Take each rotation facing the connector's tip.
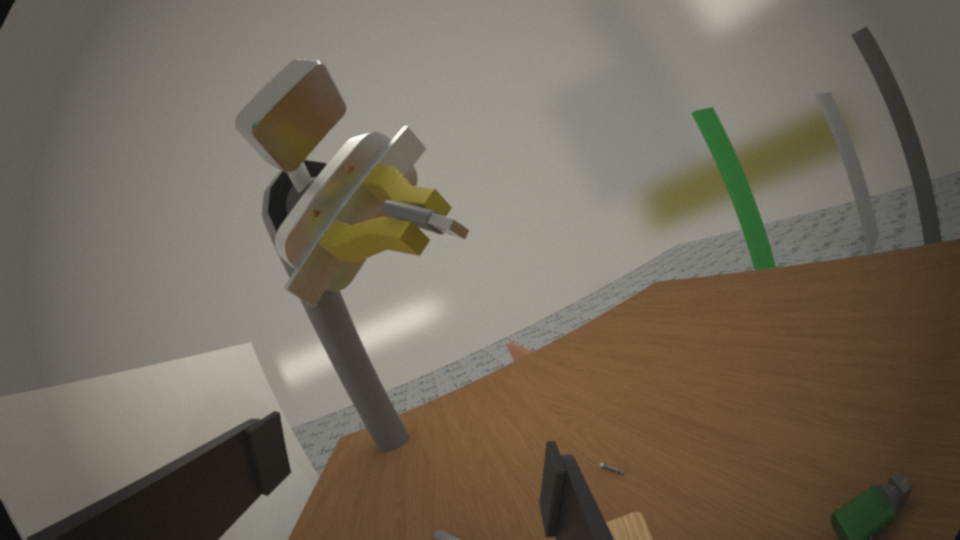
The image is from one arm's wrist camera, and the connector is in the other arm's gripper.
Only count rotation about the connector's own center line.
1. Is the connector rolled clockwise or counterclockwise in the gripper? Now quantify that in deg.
Counterclockwise, 14°
